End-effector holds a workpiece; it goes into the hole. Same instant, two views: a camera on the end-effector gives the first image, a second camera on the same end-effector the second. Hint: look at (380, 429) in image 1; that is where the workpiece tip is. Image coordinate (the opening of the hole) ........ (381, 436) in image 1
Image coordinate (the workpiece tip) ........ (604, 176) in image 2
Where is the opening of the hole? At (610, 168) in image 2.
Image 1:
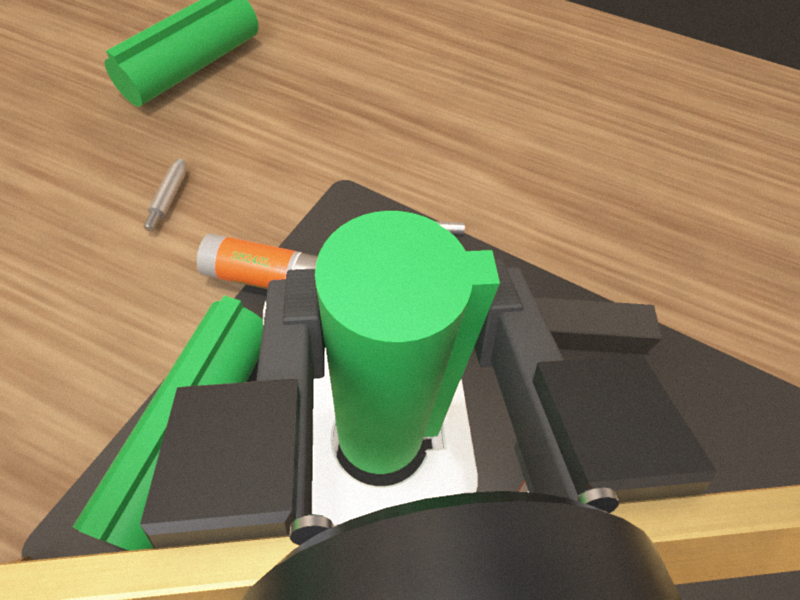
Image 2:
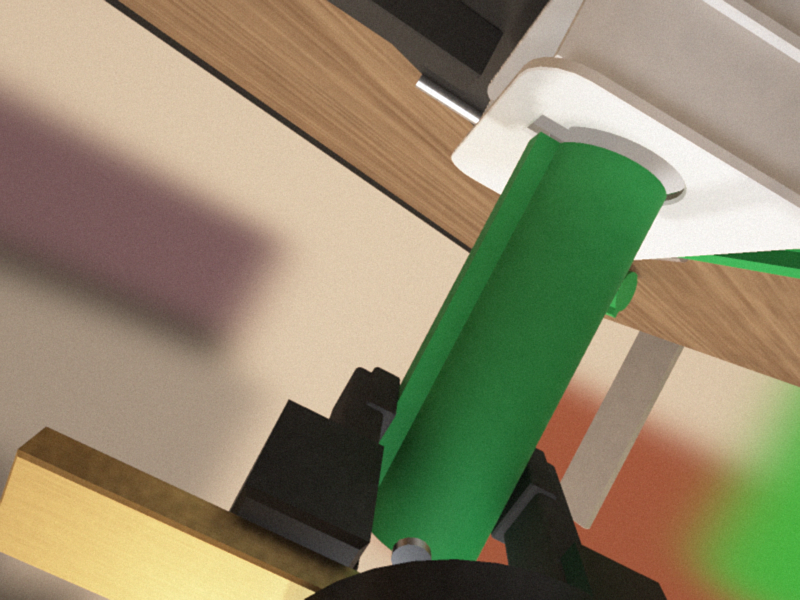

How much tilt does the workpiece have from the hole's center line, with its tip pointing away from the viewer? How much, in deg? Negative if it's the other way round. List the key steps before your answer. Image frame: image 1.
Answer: Tip at (380, 429)
50 mm back along its center line: (385, 371)
If it were straight, that would be at (385, 371)
The difference has a component of 0.1 px toward the viewer
At about 3.53 px/mm, that's 0.1 / 3.53 = 0.0 mm
Its tail end leans asin(0.0 / 50) = 0° that way
Answer: 0

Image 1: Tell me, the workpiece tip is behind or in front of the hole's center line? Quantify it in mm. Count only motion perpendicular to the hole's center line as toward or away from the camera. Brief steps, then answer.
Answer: Image 1: tip at (380, 429), hole at (381, 436)
Image 2: tip at (604, 176), hole at (610, 168)
Let g be the gap along the axis, d the offset away from image 1's camera, and s the offset to the right in image 1
s ≈ -0.4 mm
In image 1 it looks 2.0 mm out along the axis: 0.29 g + 0.96 d = 2.0
In image 2 it looks 2.1 mm out along the axis: 0.93 g + 0.33 d - 0.18 s = 2.1
Solving: g = 1.6 mm, d = 1.6 mm
Answer: 1.6 mm behind
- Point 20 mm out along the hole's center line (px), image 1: (382, 417)
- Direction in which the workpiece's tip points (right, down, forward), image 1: [-0.06, 0.52, 0.85]
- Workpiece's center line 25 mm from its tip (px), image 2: (555, 268)
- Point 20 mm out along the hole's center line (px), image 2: (570, 243)
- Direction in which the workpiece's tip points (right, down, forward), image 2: [0.47, -0.88, 0.01]
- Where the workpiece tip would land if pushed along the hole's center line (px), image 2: (607, 170)
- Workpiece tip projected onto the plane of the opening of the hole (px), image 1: (380, 431)
